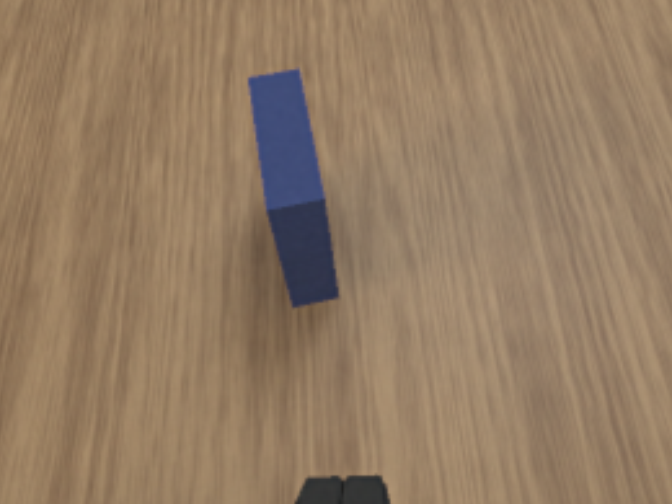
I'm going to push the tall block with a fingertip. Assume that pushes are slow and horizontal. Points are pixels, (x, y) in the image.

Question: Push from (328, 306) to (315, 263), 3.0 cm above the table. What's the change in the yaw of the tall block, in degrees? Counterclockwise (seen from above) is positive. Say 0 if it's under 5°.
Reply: 0
